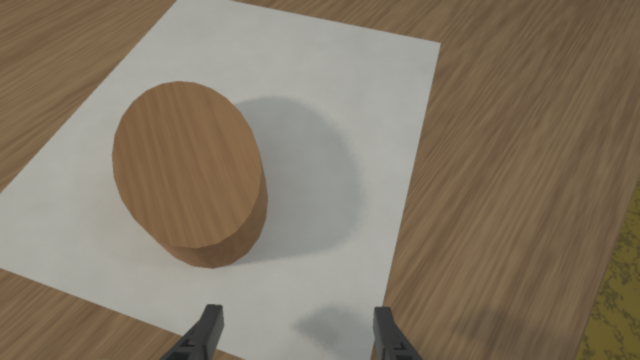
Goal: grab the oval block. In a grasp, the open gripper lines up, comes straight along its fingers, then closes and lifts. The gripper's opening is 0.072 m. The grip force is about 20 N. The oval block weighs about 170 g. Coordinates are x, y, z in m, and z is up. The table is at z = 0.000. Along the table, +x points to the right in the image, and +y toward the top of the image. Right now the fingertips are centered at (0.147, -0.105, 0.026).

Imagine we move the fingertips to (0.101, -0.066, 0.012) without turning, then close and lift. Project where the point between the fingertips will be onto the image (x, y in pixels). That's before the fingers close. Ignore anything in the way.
(222, 248)

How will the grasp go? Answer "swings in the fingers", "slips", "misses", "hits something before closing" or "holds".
hits something before closing

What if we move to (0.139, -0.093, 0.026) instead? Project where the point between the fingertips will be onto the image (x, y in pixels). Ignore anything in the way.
(284, 291)

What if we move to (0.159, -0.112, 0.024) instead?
(323, 332)

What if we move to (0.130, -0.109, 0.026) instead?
(263, 324)
